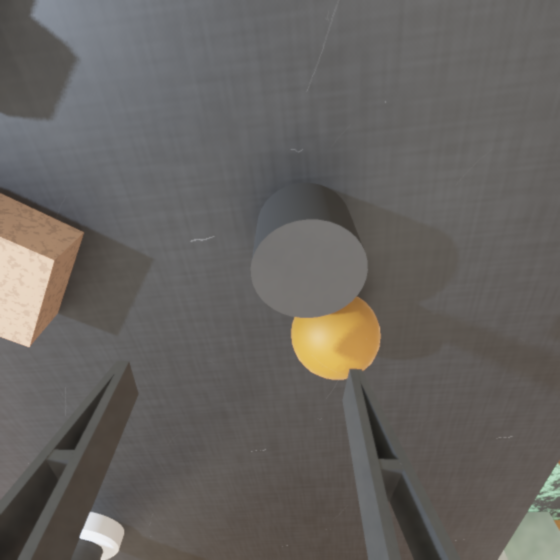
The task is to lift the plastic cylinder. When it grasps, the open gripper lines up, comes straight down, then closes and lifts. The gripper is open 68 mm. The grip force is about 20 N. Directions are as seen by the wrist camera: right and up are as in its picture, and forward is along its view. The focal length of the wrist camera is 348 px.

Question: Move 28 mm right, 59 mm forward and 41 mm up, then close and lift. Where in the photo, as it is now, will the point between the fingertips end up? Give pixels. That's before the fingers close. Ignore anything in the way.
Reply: (311, 263)

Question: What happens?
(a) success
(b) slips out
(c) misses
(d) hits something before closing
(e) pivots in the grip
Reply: a
